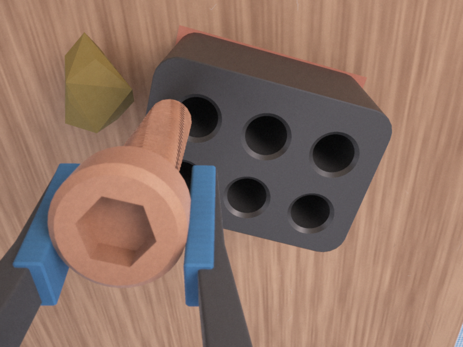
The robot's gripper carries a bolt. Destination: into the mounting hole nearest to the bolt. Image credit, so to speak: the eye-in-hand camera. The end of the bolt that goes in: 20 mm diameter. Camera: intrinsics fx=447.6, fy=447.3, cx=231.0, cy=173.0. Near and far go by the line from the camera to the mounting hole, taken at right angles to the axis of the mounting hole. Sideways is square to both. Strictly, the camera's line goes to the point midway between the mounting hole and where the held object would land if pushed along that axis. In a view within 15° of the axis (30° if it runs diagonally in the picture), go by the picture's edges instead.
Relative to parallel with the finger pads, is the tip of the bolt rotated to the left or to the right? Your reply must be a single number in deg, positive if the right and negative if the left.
0
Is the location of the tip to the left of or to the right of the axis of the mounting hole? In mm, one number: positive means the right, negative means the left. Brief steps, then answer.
Tip at [170, 120], mounting hole at [196, 118]
Gap along the axis ≈ 9.3 mm
Pushed straight in, it lands at [173, 113]
Its miss has a component of 23.5 px to the left
Scale that way ≈ 2.13 px/mm
Offset = 23.5 / 2.13 = 11.0 mm
=> -11.0
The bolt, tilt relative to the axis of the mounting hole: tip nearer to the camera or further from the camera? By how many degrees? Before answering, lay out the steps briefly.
Tip at [170, 120]
50 mm back along its center line: [155, 151]
If it were straight, that would be at [147, 165]
The difference has a component of 15.6 px nearer to the camera
At about 2.54 px/mm, that's 15.6 / 2.54 = 6.1 mm
Its rear end leans asin(6.1 / 50) = 7° that way, so its tip points further from the camera
=> 7 degrees further
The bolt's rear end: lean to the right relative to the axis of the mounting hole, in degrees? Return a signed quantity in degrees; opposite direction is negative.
+1
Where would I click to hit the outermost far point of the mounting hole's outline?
[188, 137]
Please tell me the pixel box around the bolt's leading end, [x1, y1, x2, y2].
[150, 100, 189, 139]
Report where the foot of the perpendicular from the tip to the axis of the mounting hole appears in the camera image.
[194, 125]
